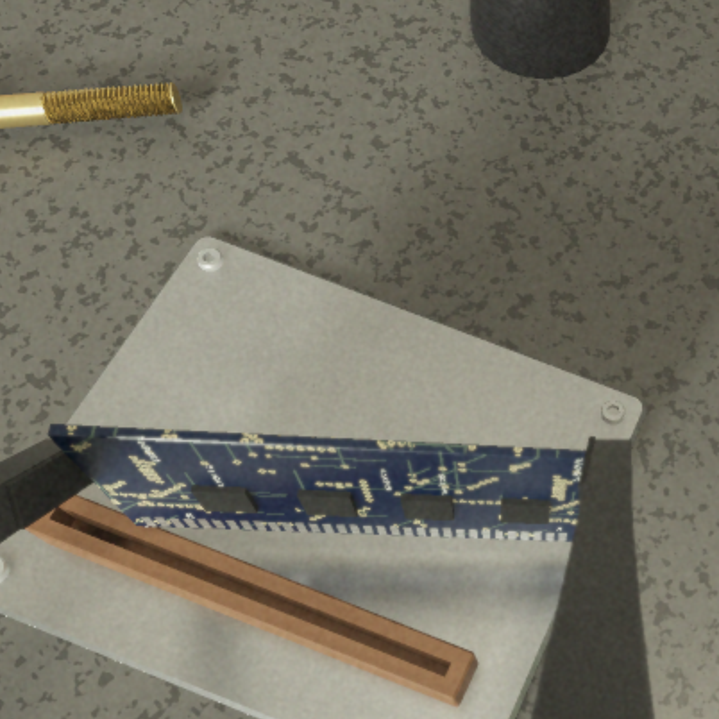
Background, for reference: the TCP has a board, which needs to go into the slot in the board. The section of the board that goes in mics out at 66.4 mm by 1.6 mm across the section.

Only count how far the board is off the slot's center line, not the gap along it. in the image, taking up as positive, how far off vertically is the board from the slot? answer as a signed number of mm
+9.5 mm
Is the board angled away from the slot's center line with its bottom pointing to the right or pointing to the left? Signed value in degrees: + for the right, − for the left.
-2.9
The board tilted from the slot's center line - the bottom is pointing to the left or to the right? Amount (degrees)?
left, 2.9°
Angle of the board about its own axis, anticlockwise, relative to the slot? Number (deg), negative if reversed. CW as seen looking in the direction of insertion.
21.1
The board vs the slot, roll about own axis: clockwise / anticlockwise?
anticlockwise
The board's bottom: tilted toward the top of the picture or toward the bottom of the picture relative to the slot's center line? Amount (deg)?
down, 1.9°
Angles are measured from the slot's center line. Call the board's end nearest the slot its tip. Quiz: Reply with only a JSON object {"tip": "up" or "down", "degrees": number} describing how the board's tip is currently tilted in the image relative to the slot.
{"tip": "down", "degrees": 1.9}
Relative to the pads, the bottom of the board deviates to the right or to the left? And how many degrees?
left, 8.4°
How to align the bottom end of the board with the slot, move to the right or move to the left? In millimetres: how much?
left, 16.8 mm
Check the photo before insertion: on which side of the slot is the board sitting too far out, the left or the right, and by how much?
The right, 16.8 mm
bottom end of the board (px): (363, 529)
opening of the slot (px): (248, 590)
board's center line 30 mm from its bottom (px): (330, 446)
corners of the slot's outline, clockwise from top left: (60, 507), (448, 661), (441, 675), (51, 520)
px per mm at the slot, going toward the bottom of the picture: 6.4
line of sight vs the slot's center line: 23.6°
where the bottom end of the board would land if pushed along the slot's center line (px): (366, 535)
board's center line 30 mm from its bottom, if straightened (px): (316, 452)
